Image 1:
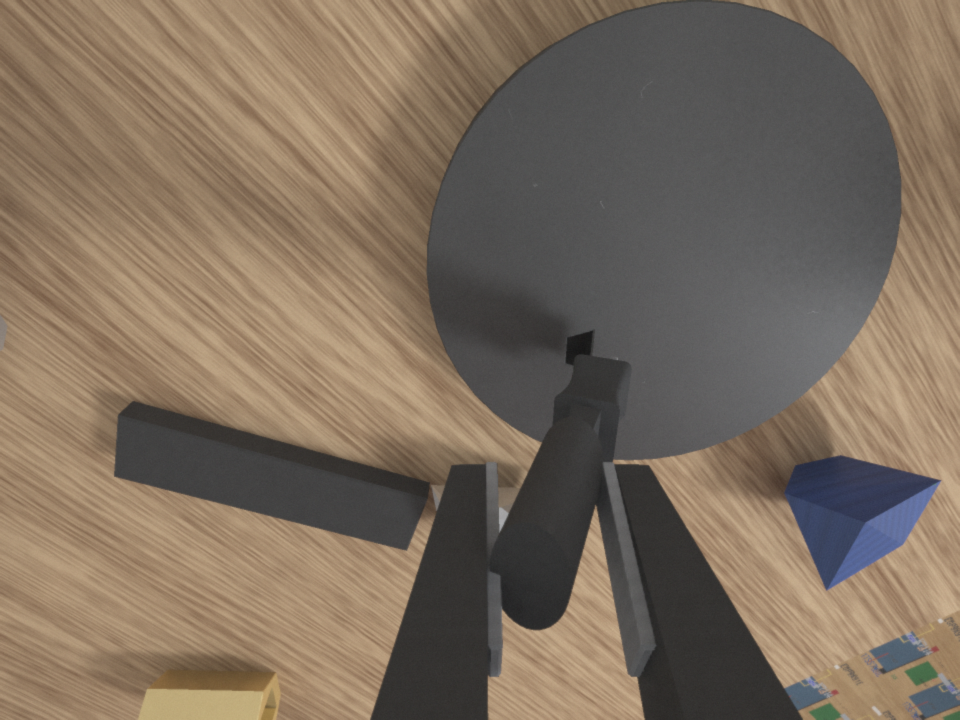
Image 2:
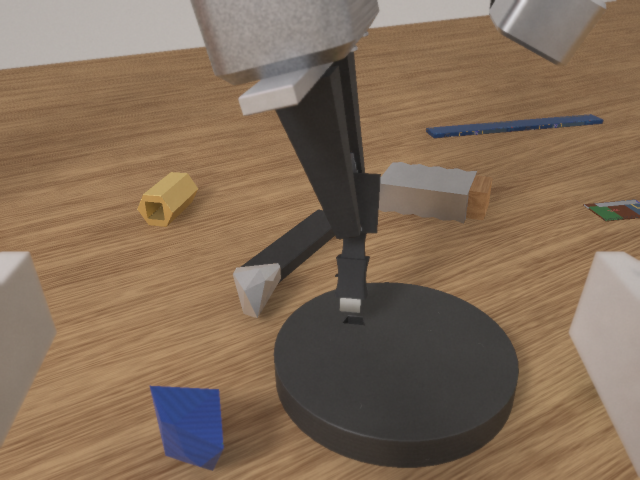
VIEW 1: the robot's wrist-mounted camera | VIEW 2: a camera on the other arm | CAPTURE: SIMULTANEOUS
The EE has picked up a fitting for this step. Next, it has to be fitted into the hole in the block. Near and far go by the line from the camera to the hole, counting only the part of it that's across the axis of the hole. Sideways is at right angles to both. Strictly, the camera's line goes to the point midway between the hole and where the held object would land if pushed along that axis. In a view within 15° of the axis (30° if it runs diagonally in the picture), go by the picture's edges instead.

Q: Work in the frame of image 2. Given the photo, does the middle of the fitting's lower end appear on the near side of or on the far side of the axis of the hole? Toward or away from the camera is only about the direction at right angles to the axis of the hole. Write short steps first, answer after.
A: Image 2: tip at [350, 310], hole at [354, 319]
Image 1: tip at [605, 372], hole at [578, 351]
Let g be the gap along the axis, d the offset away from image 2's camera, and s the offset to the right in image 2
s ≈ -1.9 mm
In image 2 it looks 4.1 mm out along the axis: 0.8 g + 0.59 d = 4.1
In image 1 it looks 3.9 mm across the axis (right is positive): -0.97 d + 0.25 s = 3.9
Solving: g = 8.5 mm, d = -4.5 mm
Answer: Near side
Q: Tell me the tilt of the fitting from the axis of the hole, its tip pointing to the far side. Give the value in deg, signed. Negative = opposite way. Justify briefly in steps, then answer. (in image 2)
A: If it were straight, the fitting would be seen about 54° from end-on
It's seen about 75° from end-on
Its back end leans 75 - 54 = 21° to the far side, so its tip points to the near side
Answer: -21
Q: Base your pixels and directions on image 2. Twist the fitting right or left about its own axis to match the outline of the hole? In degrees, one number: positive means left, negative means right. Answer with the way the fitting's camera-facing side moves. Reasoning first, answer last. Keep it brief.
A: Across its tip, its midline runs from [340, 309] to [360, 311]
Matched to the hole, that would run from [340, 309] to [360, 311]
So it's rolled about 0°
Answer: 0
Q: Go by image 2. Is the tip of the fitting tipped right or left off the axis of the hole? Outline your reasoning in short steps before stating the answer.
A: Tip at [350, 310]
50 mm back along its center line: [356, 200]
If it were straight, that would be at [351, 211]
The difference has a component of 4.9 px right
At about 2.35 px/mm, that's 4.9 / 2.35 = 2.1 mm
Its back end leans asin(2.1 / 50) = 2° that way, so its tip points left
Answer: Left
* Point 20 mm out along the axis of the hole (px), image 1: [594, 393]
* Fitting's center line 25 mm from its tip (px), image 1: [583, 430]
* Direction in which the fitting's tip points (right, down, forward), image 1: [0.35, -0.43, 0.83]
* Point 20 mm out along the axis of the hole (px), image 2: [354, 283]
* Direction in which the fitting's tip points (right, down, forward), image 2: [-0.04, 0.99, 0.14]
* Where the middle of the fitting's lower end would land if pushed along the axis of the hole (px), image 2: [350, 325]
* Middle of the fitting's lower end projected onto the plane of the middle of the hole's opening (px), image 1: [598, 355]
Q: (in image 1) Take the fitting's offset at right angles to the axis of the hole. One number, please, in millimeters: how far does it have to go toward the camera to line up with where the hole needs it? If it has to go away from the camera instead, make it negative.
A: +3.1 mm
